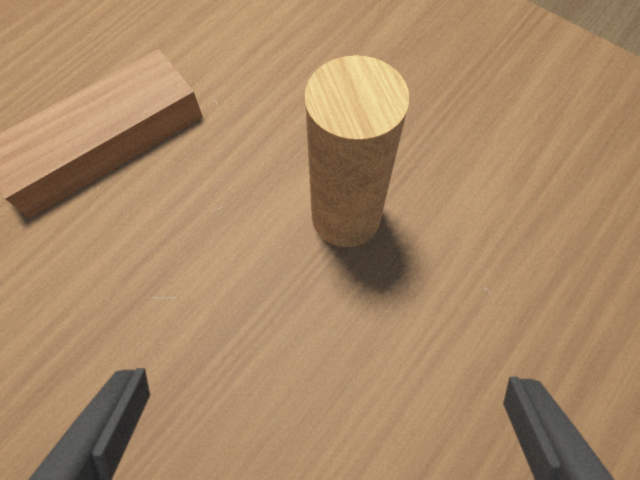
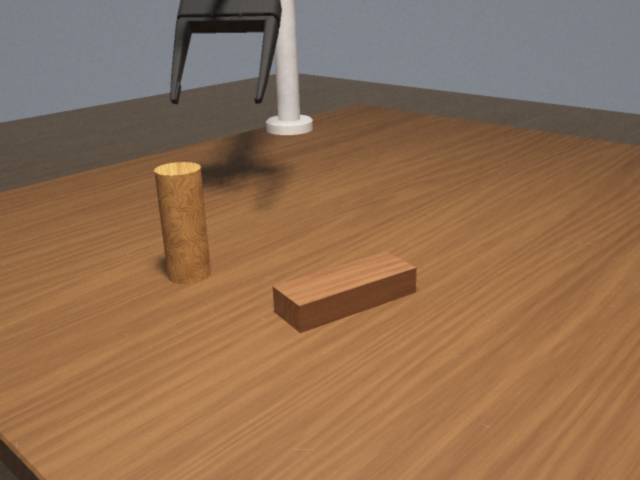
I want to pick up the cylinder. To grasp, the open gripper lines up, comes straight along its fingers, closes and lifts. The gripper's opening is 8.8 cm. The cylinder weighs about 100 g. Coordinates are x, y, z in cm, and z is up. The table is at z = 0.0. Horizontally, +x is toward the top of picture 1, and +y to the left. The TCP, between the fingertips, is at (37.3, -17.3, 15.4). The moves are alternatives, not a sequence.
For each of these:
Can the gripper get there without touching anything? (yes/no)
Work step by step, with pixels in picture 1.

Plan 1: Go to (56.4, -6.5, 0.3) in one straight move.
Path of the gripper's tip: (325, 385) to (166, 124)
Height above the table: 15.4 cm to 0.3 cm
After 22.2 cm, a finger hits the block at (97, 145).
Answer: no

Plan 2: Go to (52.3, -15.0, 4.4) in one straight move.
Path of the gripper's tip: (325, 385) to (284, 140)
Height above the table: 15.4 cm to 4.4 cm
After 13.3 cm, a finger hits the cylinder at (384, 170).
Answer: no
